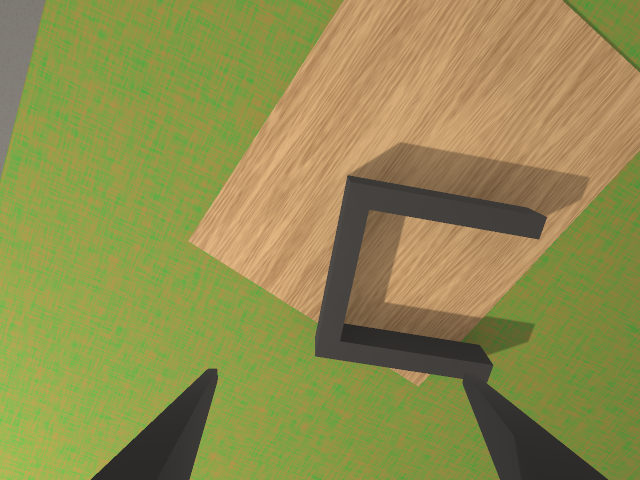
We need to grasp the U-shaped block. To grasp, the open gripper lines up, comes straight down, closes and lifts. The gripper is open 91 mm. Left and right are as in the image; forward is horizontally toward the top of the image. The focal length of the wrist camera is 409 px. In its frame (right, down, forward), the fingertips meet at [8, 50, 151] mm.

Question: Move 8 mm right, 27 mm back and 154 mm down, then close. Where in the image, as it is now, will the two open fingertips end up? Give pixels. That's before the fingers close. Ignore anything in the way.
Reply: [280, 276] and [401, 278]

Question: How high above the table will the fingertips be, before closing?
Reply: 19 mm

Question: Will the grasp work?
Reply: Yes.
